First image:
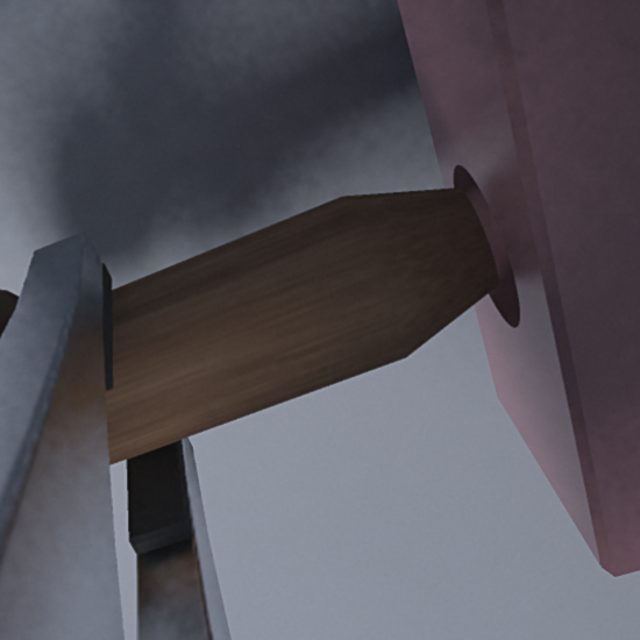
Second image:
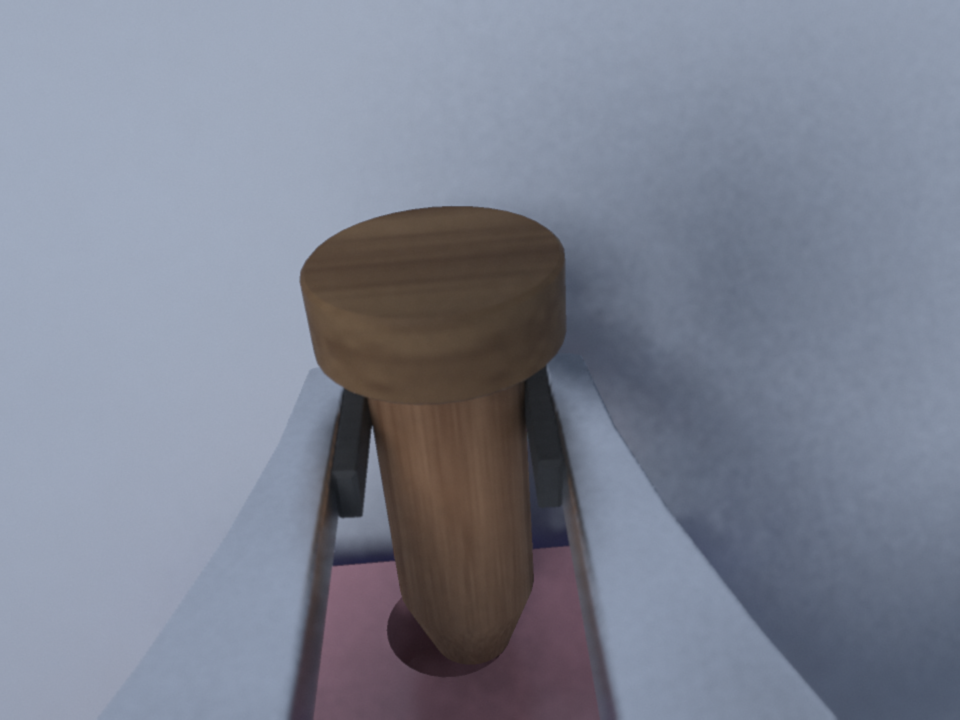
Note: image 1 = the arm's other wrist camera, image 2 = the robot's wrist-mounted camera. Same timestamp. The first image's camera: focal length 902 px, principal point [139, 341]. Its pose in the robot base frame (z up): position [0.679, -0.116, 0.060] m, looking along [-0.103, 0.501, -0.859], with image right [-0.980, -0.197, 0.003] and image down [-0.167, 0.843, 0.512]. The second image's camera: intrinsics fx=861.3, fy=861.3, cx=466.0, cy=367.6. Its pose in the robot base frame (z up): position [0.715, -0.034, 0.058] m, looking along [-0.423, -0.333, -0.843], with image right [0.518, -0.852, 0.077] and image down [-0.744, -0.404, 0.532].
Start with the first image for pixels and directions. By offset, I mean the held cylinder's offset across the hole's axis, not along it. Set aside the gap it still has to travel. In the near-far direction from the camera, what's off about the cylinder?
It's too near the camera.
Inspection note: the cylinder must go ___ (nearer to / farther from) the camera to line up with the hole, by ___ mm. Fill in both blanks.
Farther from, 4 mm
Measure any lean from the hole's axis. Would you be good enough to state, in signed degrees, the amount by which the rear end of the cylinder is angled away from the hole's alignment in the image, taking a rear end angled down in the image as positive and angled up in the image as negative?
+1.8°
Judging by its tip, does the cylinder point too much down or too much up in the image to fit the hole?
up
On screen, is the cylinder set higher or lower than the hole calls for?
higher
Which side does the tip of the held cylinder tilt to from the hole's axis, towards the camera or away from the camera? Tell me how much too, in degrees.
Towards, 1.0°
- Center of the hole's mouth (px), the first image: [485, 246]
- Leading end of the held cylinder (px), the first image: [476, 237]
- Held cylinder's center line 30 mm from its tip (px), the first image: [189, 347]
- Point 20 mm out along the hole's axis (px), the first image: [294, 313]
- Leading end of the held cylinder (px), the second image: [472, 632]
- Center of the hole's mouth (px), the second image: [449, 624]
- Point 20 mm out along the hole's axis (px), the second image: [441, 514]
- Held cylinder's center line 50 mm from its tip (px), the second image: [436, 304]
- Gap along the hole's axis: 1 mm
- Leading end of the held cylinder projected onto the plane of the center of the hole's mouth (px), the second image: [472, 638]
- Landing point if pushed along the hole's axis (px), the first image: [488, 233]
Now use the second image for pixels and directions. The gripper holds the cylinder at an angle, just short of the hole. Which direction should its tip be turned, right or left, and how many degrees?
Left, 2.0 degrees
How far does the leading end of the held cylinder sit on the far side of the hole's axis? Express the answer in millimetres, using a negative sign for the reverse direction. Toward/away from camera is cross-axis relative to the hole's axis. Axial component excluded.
-3
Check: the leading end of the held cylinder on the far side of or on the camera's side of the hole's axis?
Camera's side
